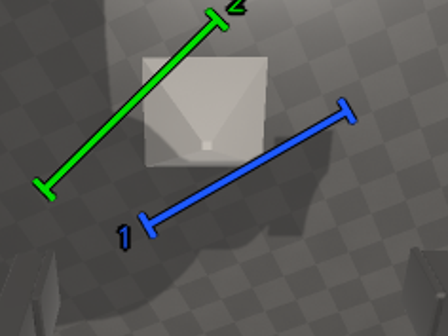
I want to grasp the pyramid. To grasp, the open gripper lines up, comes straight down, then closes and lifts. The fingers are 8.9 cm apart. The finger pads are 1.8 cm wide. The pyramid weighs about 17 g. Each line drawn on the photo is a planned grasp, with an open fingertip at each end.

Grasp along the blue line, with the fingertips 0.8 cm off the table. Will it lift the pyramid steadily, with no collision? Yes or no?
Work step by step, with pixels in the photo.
Open fingertips: (147, 225) and (347, 111)
Way in: clear.
The fingers overlap it by 0.5 cm from their tips.
They meet a corner or a slope.
That's too steep for friction to hold.
Answer: No
